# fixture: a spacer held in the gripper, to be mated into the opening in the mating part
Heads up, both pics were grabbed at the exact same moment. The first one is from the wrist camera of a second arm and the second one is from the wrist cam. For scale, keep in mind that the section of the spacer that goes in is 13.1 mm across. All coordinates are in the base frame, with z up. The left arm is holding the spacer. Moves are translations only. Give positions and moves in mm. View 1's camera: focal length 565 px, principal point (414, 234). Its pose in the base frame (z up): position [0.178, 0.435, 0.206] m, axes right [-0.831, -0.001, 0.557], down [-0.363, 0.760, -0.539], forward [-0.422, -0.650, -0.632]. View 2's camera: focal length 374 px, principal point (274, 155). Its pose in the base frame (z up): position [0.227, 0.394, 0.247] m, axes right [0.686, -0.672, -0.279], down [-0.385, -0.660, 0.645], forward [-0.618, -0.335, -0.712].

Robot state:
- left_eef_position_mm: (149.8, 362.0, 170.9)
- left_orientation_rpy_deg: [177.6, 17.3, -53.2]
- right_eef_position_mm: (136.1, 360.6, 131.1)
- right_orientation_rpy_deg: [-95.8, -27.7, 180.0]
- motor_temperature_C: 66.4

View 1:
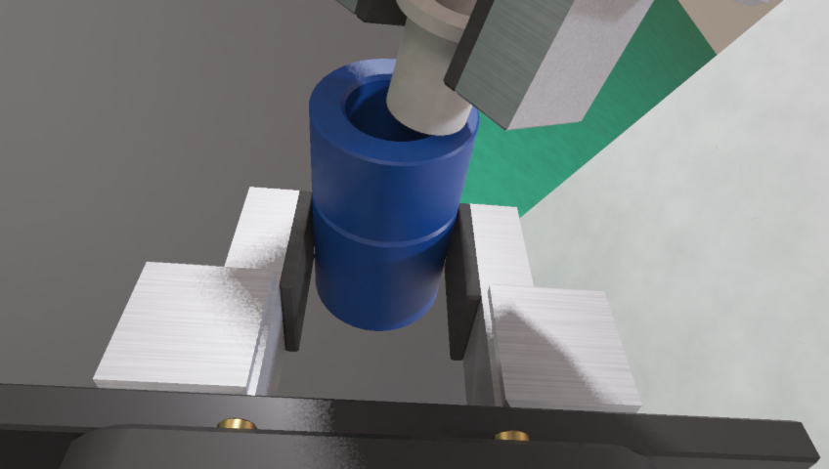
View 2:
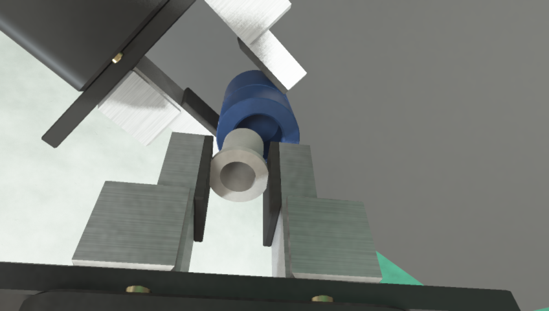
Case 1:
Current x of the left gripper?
149.8

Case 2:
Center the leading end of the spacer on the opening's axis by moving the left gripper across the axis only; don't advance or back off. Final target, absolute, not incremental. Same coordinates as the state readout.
(154.1, 360.1, 168.6)

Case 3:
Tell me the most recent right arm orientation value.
[-95.8, -27.7, 180.0]

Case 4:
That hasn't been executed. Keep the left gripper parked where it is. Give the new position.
(149.8, 362.0, 170.9)
